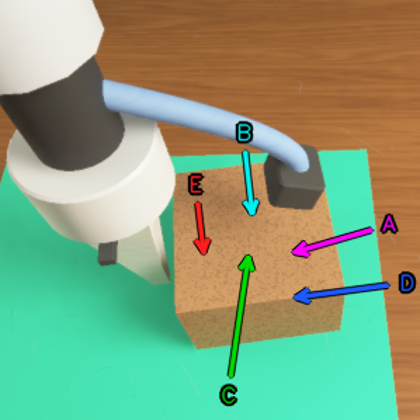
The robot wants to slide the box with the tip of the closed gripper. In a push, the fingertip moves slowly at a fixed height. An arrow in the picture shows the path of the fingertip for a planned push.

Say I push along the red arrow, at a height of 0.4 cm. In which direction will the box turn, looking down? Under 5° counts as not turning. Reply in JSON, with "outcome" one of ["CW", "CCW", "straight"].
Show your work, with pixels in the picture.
The push goes from (197, 204) to (203, 251).
In the picture, it goes mostly down.
The center of mass is at (257, 253). Projected to the push's height, it's at (261, 272).
The push's line passes left of the center of mass.
Pushing down, left of the center of mass, turns it counterclockwise.
Answer: {"outcome": "CCW"}
